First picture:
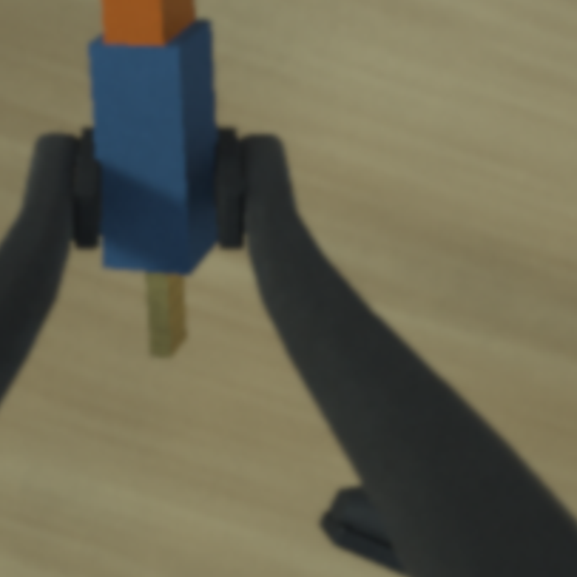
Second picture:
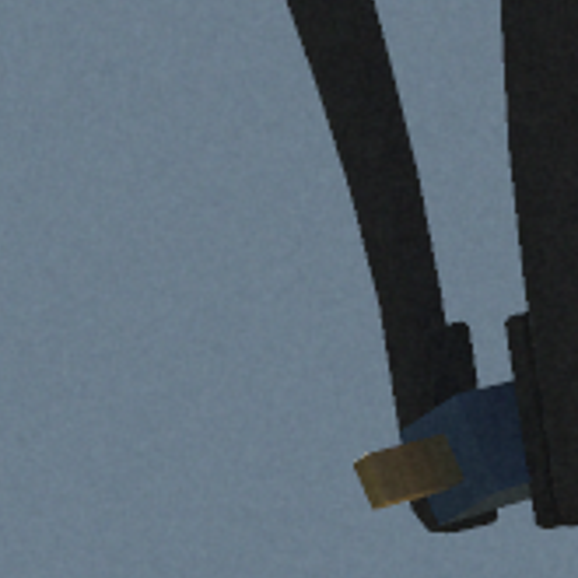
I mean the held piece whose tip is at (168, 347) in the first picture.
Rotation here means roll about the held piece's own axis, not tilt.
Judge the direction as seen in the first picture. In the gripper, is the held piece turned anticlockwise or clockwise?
clockwise
